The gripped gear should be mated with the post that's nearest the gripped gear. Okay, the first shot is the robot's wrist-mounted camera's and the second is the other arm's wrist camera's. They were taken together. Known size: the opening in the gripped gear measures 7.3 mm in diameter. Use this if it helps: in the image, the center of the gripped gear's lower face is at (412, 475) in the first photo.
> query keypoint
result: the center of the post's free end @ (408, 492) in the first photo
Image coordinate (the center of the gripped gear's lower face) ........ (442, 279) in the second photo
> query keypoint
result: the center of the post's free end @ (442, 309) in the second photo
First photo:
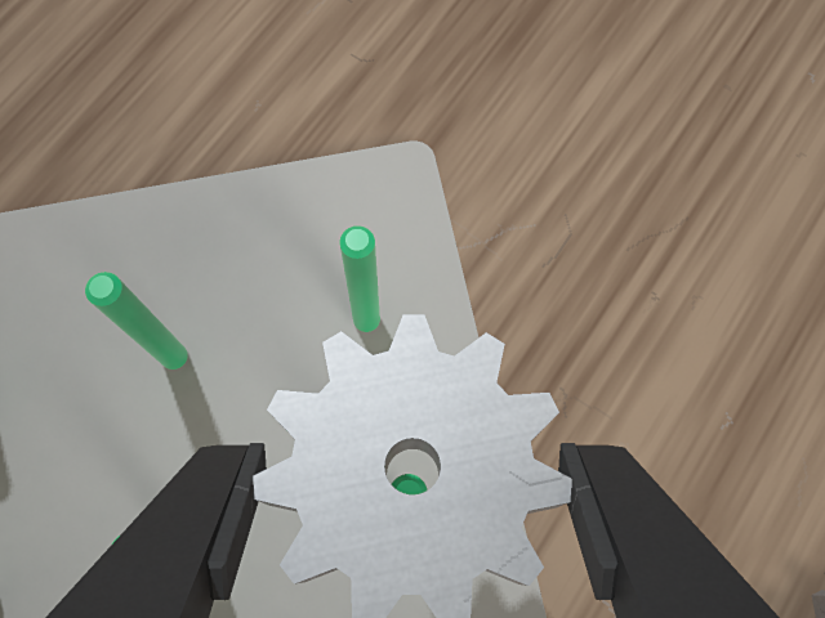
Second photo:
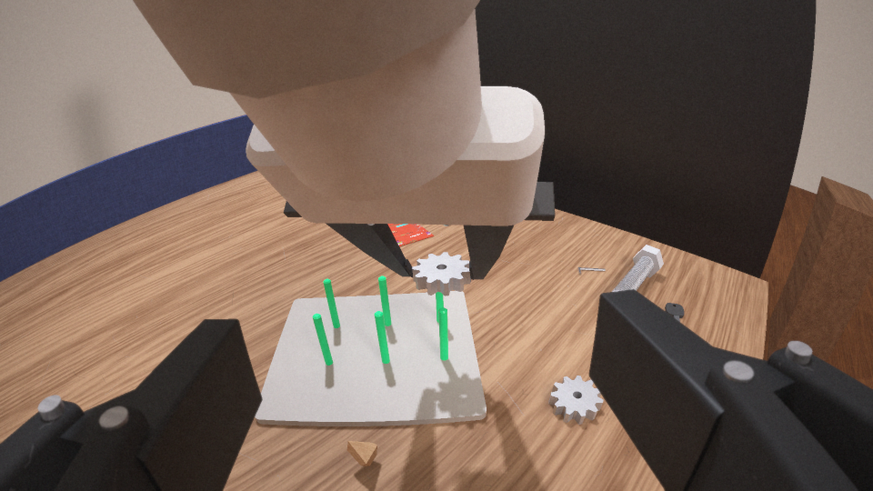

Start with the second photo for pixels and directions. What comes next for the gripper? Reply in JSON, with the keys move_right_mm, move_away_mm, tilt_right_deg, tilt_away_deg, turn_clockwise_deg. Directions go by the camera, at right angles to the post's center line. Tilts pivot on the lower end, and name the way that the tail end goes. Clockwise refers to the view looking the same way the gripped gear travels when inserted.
{"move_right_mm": -0.2, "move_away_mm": -0.1, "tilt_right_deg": 1, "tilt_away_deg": 0, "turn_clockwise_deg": 0}
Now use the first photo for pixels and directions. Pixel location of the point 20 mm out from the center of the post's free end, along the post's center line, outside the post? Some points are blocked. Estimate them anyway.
(410, 480)
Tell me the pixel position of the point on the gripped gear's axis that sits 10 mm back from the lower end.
(412, 466)
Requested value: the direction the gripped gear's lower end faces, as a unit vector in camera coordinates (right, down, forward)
[0.00, 0.31, 0.95]
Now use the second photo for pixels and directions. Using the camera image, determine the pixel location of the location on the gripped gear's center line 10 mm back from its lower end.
(441, 267)
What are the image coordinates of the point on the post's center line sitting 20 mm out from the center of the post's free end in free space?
(442, 287)
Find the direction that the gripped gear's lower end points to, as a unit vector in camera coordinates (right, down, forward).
[0.05, 0.87, 0.48]
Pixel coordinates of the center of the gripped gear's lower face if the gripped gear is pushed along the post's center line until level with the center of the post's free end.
(443, 309)
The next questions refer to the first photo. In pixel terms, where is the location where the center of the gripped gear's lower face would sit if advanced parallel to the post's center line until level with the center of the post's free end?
(409, 492)
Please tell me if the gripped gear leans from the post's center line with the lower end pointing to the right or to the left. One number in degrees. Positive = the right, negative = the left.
+1.1
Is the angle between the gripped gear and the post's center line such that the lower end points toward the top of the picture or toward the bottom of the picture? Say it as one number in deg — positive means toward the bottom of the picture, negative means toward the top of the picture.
0.0
